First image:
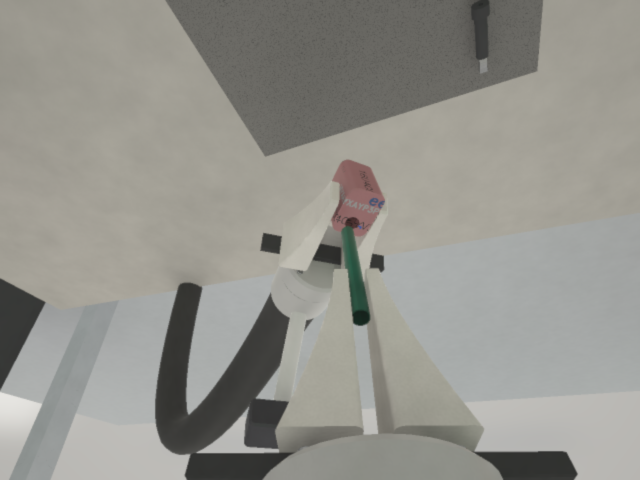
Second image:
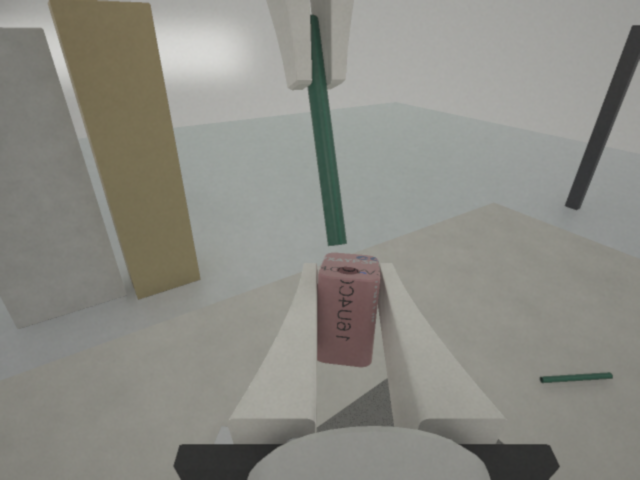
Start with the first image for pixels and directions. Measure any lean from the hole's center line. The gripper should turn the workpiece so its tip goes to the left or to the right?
So the tip goes to the left.

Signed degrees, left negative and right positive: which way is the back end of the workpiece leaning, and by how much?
-1.9°

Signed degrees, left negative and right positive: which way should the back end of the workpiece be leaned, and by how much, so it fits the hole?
+1.9°

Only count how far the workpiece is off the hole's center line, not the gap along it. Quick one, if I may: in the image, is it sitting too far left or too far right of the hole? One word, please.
left

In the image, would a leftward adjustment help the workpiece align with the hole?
No

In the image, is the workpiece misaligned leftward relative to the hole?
Yes

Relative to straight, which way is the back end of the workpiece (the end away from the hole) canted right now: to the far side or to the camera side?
Camera side

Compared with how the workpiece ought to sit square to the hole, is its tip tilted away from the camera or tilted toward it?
Away from the camera

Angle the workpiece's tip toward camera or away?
toward

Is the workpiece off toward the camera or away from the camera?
toward the camera
